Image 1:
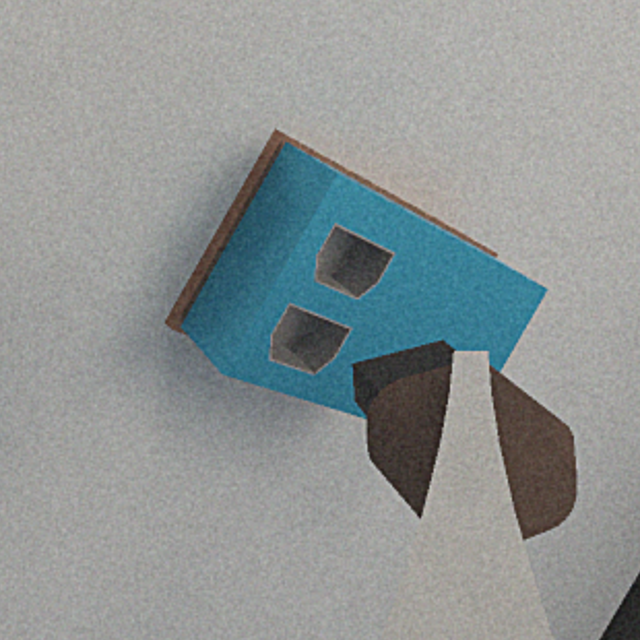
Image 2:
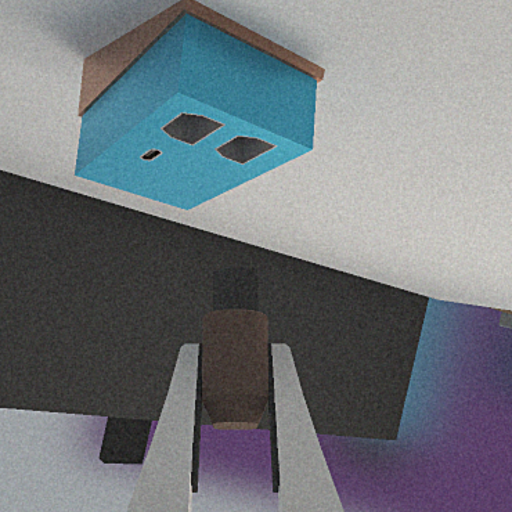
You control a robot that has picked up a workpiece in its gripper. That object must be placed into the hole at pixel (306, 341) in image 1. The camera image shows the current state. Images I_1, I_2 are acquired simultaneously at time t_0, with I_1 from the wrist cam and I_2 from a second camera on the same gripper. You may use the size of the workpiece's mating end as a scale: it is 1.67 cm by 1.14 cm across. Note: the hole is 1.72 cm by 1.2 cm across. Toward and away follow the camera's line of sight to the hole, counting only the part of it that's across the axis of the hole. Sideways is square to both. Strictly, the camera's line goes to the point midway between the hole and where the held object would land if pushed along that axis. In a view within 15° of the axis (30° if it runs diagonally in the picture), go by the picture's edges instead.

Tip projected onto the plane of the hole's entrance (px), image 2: (247, 122)

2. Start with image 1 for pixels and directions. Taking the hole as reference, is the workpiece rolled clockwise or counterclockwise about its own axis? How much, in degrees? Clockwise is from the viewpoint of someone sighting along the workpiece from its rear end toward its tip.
Counterclockwise, 35°

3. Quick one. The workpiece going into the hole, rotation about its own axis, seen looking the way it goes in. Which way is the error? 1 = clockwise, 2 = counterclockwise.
2
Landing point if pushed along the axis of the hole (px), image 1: (279, 277)
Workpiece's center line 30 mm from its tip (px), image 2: (235, 389)
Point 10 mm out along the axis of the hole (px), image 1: (329, 362)

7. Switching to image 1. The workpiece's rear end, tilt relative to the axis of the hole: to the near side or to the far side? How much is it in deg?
Near side, 7°

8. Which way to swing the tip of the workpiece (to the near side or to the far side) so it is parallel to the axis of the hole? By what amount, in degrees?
Near side, 7°
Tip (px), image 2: (235, 278)
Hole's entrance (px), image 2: (189, 128)
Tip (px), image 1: (399, 381)
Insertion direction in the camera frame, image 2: [0.08, -0.98, 0.18]

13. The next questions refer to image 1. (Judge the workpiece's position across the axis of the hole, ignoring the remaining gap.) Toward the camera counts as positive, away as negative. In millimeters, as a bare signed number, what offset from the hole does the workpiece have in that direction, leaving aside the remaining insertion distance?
17

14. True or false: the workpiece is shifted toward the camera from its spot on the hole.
True

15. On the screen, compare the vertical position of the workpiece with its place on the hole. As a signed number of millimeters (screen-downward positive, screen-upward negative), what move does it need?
+6 mm

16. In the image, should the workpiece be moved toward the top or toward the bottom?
Bottom
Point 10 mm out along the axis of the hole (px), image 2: (186, 160)
